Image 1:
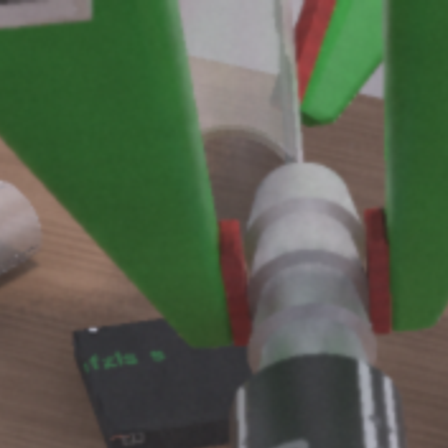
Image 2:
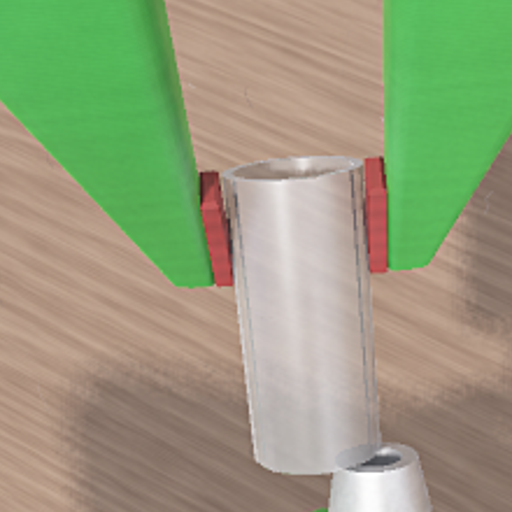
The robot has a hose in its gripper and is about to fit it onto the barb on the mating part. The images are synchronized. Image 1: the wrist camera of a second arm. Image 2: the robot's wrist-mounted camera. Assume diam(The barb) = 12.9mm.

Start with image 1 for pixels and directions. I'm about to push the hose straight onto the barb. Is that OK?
No. Move the hose 7 mm right and 2 mm farther from the camera. Then slide it straight on.
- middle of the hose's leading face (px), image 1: (231, 191)
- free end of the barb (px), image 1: (302, 202)
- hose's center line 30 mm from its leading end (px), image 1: (225, 16)
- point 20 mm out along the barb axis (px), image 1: (293, 83)
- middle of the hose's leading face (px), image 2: (317, 452)
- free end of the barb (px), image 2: (376, 457)
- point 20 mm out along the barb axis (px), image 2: (364, 289)
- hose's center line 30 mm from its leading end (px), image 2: (294, 196)
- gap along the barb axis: 0 mm
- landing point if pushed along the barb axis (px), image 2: (317, 453)
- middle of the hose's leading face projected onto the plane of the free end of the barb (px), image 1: (231, 192)
